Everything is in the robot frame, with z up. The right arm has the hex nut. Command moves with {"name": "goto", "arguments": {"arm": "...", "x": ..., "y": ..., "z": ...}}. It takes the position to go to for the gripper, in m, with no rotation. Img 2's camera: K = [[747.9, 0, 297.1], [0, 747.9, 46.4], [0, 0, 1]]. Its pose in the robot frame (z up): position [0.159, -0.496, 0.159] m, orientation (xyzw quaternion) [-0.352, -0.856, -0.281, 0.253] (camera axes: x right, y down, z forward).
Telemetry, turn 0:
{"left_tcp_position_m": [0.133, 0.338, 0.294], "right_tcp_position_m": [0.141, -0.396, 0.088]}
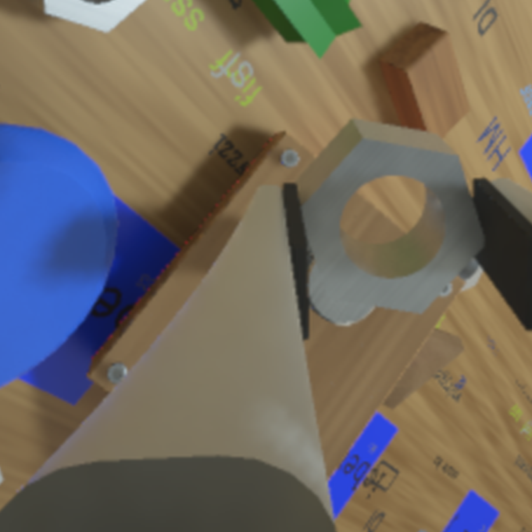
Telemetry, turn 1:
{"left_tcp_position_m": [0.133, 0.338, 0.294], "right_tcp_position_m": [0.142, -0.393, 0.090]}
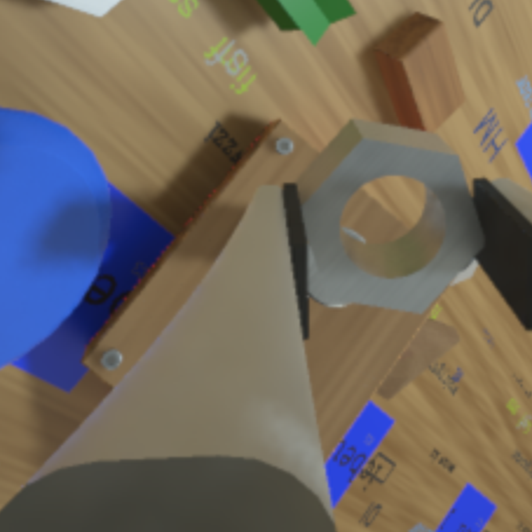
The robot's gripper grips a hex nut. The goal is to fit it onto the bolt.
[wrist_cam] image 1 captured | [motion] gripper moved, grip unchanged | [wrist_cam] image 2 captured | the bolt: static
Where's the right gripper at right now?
[0.142, -0.393, 0.090]
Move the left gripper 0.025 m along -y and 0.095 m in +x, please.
{"name": "goto", "arguments": {"arm": "left", "x": 0.228, "y": 0.313, "z": 0.294}}
